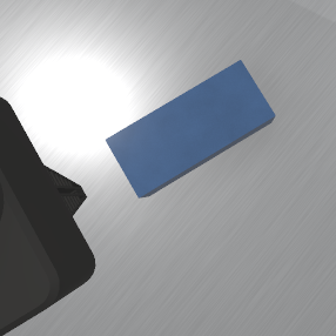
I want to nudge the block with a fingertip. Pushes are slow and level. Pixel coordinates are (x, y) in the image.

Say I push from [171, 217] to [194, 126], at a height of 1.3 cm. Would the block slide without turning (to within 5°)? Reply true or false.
false
